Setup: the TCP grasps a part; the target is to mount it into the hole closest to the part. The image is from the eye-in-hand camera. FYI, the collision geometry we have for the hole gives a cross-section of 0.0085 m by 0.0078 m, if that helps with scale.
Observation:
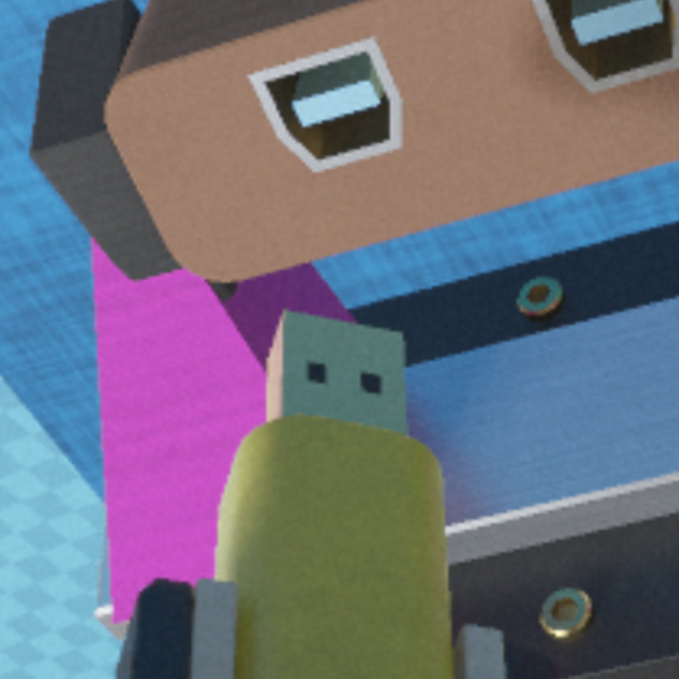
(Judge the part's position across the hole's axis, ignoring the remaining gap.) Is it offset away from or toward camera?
Away

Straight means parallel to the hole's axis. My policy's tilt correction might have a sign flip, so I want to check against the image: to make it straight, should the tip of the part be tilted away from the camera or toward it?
The tip should be tilted away from the camera.

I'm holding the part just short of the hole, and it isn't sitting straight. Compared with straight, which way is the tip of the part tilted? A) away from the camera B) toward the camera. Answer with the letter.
B

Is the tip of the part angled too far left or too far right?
Too far left

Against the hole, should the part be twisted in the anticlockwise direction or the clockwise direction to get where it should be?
anticlockwise

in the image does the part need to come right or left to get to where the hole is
left

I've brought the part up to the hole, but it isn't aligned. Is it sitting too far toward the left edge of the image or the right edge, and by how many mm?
The right edge, 3 mm
